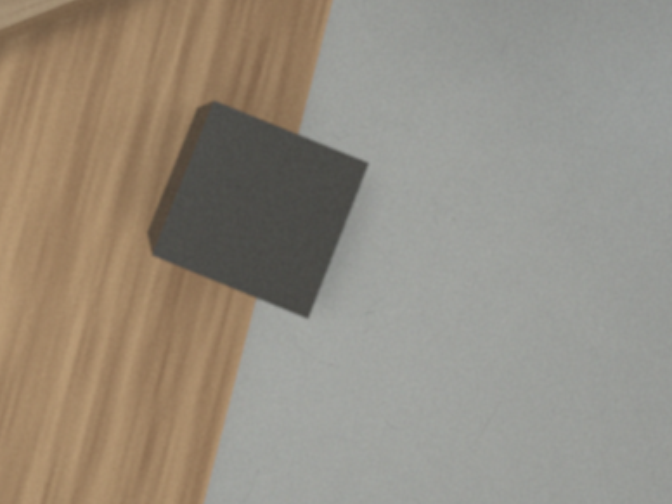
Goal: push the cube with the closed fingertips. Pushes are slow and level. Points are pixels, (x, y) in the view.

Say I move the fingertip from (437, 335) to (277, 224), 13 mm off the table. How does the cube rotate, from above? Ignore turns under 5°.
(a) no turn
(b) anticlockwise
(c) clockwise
a

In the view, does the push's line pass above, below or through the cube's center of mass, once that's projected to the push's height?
Through it

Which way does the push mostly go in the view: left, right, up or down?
left
